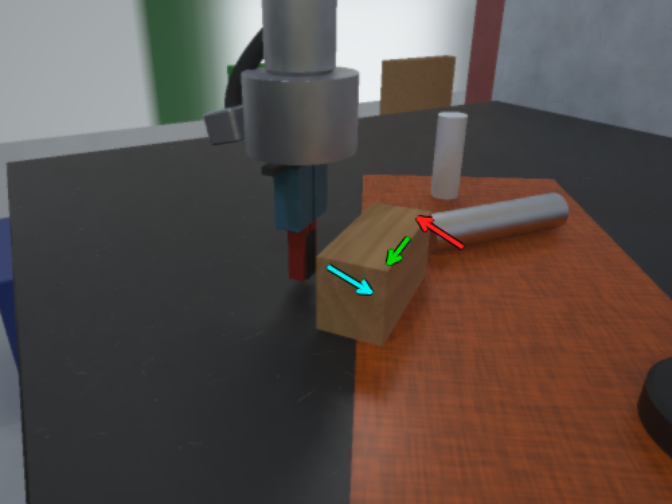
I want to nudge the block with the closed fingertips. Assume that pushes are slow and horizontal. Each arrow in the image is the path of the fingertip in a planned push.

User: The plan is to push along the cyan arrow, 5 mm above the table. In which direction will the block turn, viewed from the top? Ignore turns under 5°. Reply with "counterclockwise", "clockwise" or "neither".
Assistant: neither
